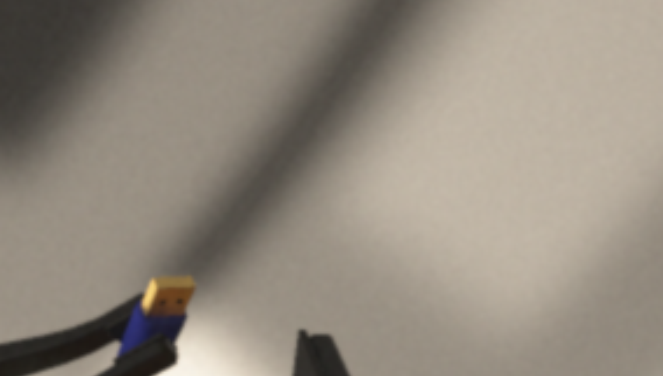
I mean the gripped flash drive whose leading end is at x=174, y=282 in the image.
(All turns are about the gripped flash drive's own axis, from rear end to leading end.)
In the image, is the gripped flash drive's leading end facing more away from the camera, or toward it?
toward
